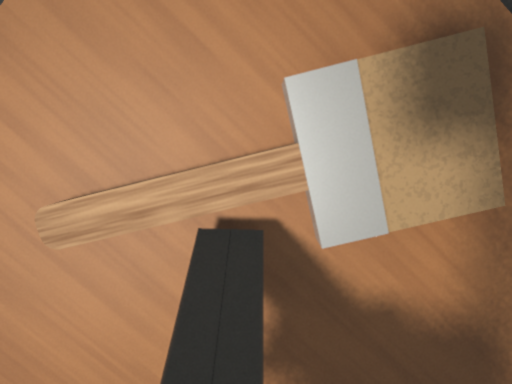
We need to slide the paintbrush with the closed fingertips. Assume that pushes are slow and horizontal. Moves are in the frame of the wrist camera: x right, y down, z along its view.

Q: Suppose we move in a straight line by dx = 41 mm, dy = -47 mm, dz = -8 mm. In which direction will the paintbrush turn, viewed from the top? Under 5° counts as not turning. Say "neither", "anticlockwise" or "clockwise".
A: clockwise

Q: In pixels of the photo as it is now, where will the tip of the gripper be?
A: [339, 118]
